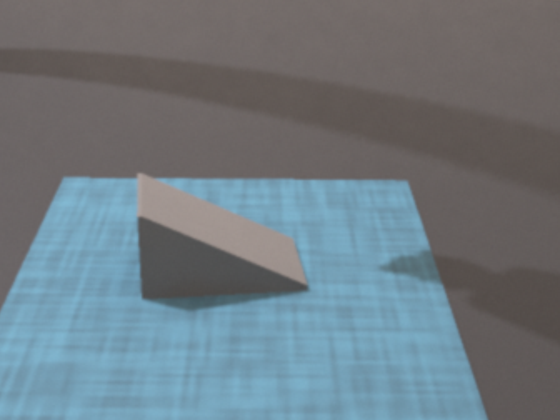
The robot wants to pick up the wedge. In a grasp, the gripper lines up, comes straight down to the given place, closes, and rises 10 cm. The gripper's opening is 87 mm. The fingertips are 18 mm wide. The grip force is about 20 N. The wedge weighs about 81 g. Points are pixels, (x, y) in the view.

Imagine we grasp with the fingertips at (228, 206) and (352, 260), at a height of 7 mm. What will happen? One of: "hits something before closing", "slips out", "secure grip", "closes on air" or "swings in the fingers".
slips out
